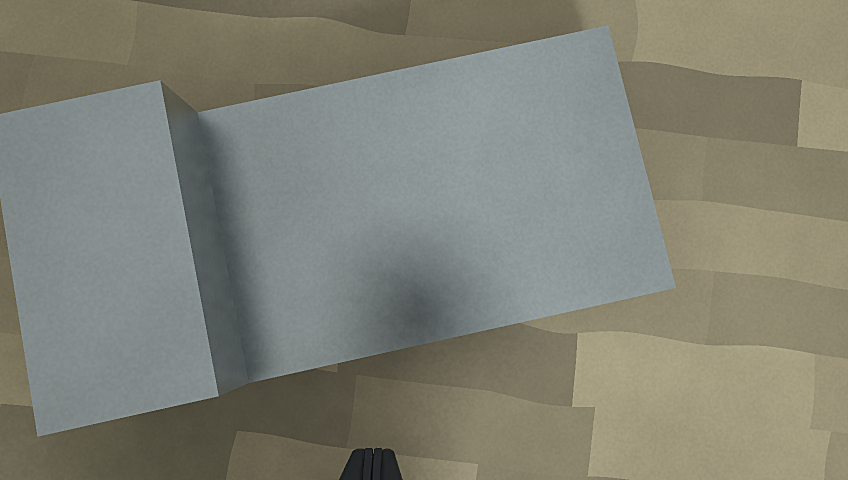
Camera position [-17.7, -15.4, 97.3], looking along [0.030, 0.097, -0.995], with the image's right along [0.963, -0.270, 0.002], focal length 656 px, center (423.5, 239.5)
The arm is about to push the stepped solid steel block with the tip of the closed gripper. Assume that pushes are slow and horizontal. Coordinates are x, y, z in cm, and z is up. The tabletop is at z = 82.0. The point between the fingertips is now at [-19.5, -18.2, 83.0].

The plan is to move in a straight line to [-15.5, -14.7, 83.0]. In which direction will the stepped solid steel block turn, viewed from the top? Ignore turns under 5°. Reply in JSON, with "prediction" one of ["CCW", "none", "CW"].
{"prediction": "CCW"}

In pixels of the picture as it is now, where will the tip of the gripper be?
[509, 246]
